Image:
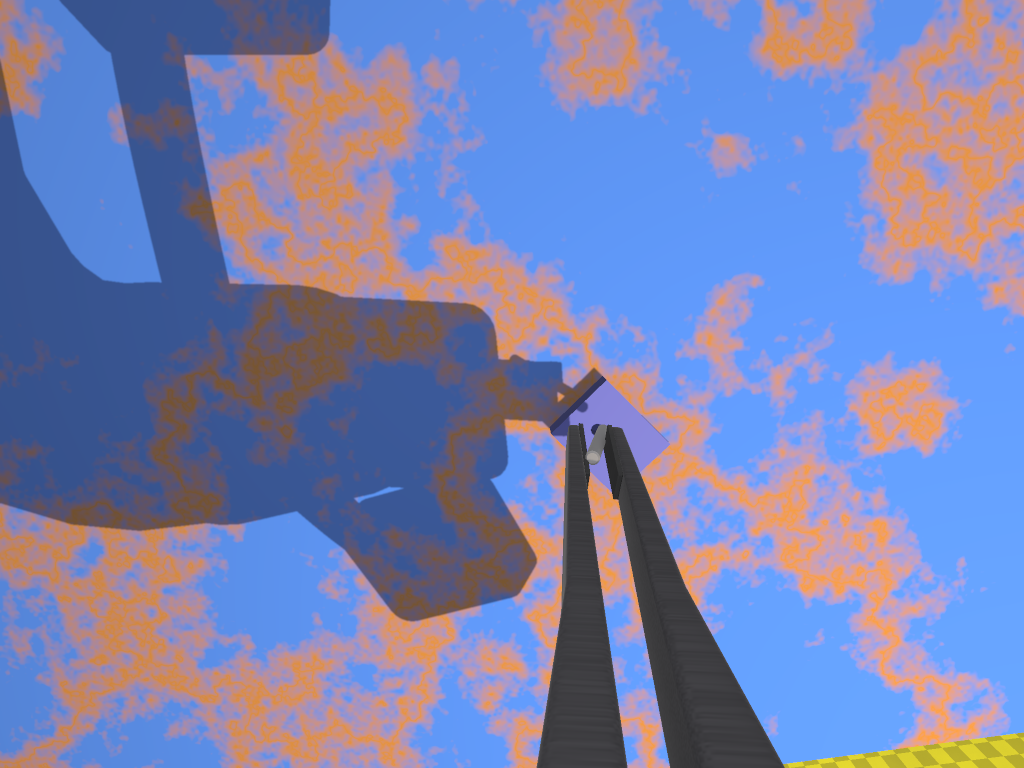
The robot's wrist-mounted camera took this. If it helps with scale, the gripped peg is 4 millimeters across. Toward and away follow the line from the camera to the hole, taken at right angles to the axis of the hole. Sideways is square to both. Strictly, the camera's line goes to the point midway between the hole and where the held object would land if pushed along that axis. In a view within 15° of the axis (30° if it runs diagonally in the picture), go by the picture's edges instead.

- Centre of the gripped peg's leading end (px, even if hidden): (603, 429)
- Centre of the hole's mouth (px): (597, 429)
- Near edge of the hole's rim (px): (594, 424)
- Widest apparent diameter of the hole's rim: 12 px
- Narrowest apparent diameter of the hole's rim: 12 px
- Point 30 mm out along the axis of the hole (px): (611, 456)
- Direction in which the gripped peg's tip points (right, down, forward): [0.25, -0.13, 0.96]
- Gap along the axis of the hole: 14.0 mm
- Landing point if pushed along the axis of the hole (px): (597, 419)
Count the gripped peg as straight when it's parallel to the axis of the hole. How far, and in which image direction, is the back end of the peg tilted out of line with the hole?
11° to the left
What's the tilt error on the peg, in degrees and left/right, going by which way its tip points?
11° right
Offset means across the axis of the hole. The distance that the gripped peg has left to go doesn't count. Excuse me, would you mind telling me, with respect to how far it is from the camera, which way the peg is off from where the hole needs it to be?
Too near the camera
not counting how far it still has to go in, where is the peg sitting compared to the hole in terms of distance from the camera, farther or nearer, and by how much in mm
nearer, 3.6 mm
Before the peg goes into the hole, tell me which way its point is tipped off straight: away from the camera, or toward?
Away
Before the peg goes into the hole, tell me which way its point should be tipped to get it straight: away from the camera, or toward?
Toward
